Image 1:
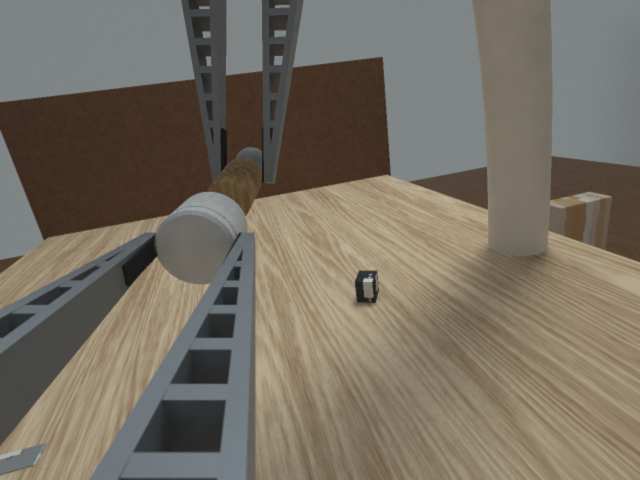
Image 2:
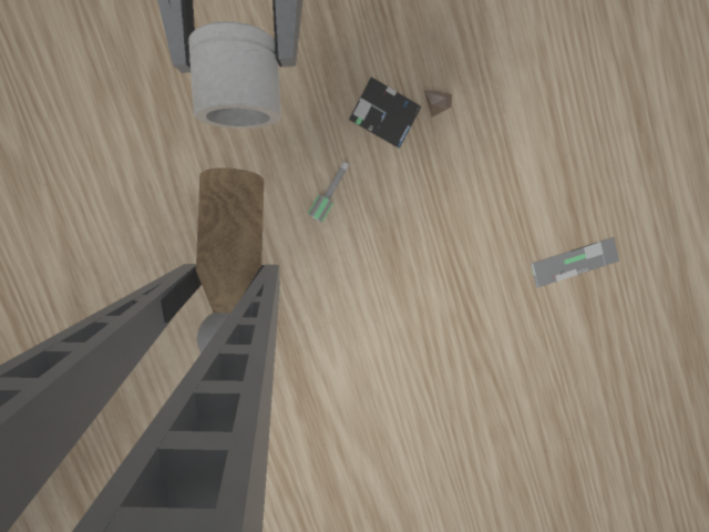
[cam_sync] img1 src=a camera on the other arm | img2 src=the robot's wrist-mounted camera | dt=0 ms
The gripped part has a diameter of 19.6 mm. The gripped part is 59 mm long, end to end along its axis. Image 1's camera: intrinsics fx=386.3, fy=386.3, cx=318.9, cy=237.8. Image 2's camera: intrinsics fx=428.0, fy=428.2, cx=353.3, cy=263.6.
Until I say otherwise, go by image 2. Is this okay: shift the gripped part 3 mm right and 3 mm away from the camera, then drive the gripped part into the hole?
Not yet. Tilt the gripped part's back end 5 degrees right and 7 degrees away from the camera, pivoting on its leading end. Then make that move, and push it straight in.
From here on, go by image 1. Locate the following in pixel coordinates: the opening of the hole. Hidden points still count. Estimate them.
(212, 225)
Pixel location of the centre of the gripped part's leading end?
(227, 202)
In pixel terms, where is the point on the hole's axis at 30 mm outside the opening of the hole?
(229, 202)
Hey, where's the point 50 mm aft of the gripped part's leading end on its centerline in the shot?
(251, 164)
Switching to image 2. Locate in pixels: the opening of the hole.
(238, 117)
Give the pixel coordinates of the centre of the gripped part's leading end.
(232, 176)
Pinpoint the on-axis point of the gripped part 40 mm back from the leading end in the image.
(228, 303)
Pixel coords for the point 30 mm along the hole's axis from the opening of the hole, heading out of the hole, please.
(243, 211)
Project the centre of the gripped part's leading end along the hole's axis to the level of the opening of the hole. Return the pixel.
(229, 114)
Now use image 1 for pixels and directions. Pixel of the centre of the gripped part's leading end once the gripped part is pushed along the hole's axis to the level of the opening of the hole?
(216, 216)
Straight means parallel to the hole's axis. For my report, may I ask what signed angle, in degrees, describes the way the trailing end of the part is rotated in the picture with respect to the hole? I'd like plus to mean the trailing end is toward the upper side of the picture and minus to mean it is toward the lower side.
+8°
